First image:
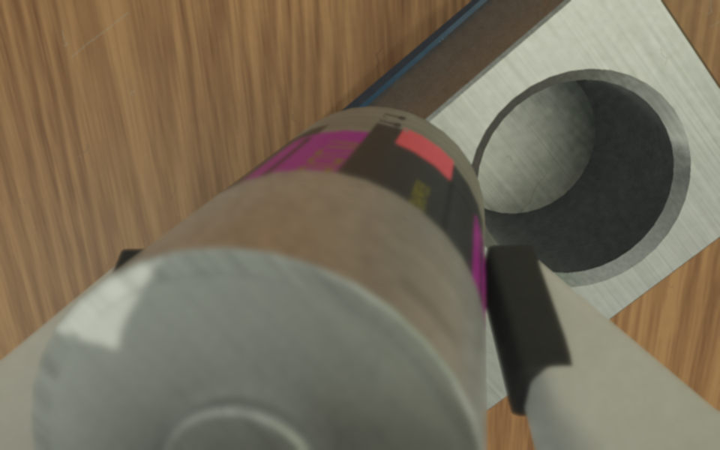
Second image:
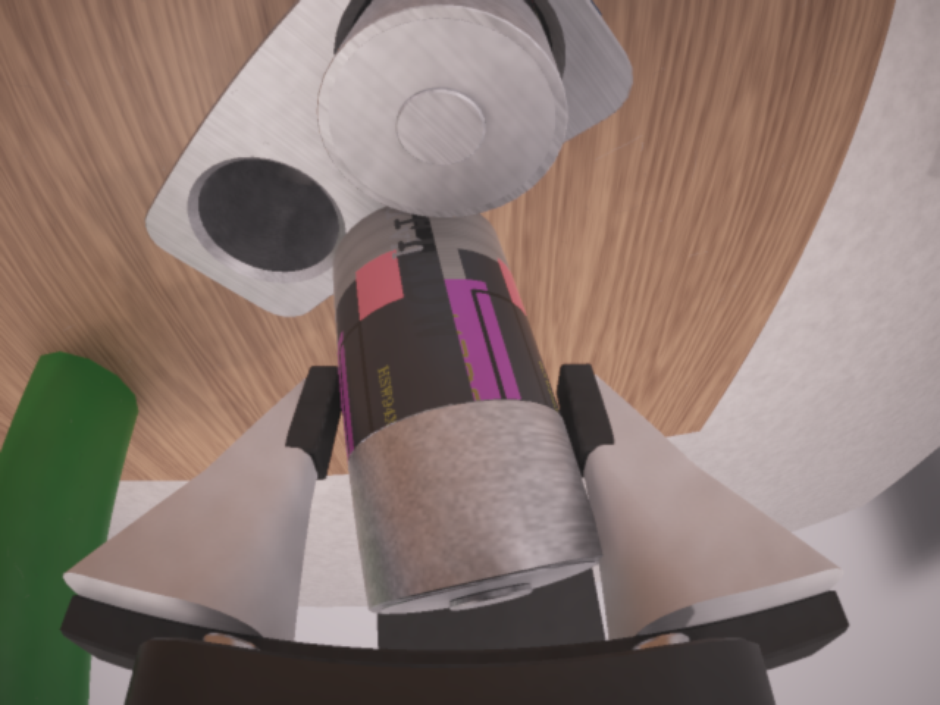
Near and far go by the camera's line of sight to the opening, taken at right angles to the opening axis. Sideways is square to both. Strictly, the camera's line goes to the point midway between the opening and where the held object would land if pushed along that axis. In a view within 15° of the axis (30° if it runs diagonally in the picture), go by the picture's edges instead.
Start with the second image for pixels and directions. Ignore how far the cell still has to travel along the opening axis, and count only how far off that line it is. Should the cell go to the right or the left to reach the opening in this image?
The left
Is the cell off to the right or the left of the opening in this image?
The right
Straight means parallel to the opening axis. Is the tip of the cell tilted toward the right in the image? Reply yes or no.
no
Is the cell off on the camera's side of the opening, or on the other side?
the camera's side
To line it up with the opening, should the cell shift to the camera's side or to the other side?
the other side
